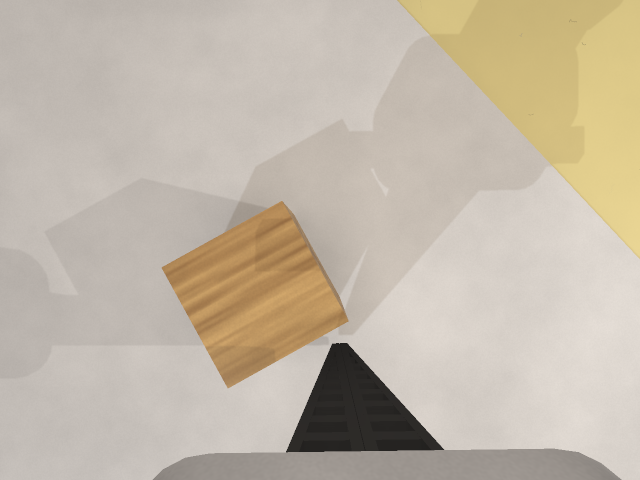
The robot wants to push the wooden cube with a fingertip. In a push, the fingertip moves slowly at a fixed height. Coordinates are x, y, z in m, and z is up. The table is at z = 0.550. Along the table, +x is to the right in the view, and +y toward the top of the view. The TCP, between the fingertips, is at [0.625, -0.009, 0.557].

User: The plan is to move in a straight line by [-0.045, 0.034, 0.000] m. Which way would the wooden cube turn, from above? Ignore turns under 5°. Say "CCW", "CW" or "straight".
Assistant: CW
